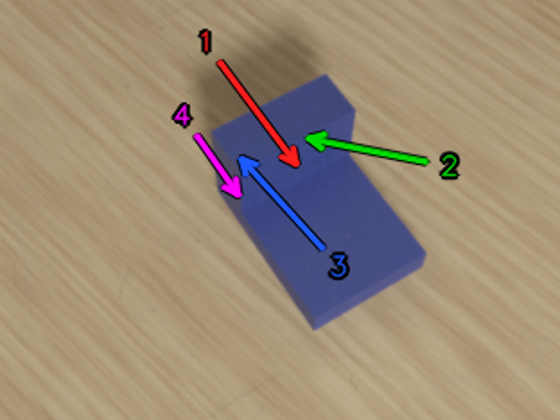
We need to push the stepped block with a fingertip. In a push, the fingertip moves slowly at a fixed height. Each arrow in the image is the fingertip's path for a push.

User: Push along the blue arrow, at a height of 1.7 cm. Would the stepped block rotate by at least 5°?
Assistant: Yes.
